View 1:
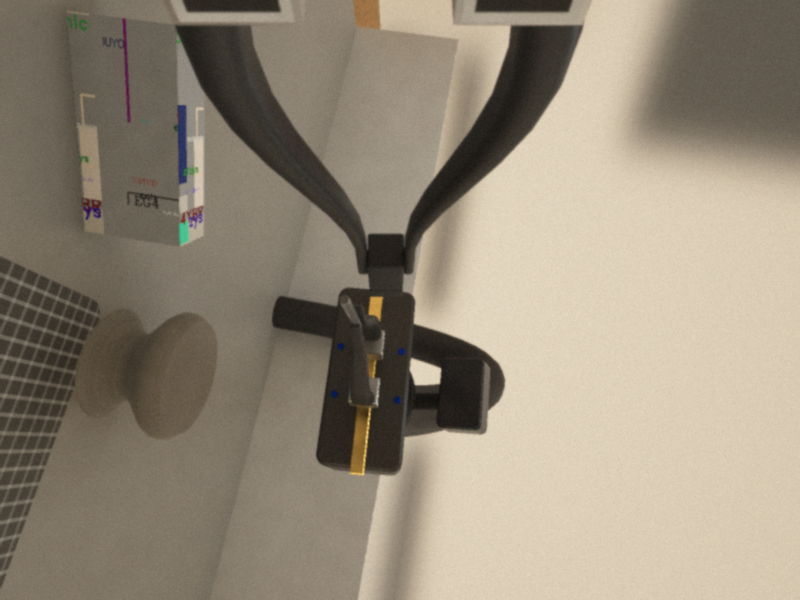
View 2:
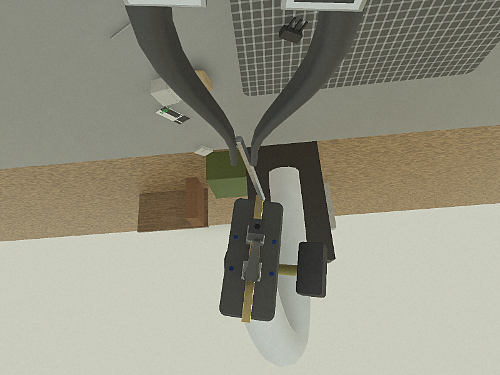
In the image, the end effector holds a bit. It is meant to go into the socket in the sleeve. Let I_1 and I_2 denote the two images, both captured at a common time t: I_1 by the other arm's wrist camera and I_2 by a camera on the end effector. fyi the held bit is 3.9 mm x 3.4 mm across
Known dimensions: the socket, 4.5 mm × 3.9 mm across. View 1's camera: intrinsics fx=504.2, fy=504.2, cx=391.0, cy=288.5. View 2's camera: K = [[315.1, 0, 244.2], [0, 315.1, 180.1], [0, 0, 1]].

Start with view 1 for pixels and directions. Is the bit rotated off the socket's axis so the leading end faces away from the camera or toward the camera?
toward

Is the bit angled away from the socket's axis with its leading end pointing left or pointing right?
left

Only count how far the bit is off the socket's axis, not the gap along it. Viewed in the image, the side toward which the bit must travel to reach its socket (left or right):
Right

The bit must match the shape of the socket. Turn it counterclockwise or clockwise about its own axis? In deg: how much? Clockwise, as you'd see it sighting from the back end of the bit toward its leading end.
clockwise, 5 degrees
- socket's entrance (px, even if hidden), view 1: [386, 281]
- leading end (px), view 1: [344, 300]
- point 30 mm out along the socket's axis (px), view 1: [387, 311]
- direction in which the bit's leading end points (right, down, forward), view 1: [0.00, -0.20, -0.98]
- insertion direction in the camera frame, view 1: [0.00, -0.38, -0.93]
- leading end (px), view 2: [262, 198]
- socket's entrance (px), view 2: [257, 226]
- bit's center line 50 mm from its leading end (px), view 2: [249, 167]
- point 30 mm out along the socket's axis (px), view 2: [259, 214]
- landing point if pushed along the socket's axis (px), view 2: [261, 205]
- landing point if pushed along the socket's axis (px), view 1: [340, 284]

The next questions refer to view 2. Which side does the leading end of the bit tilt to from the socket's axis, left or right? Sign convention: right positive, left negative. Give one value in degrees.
11
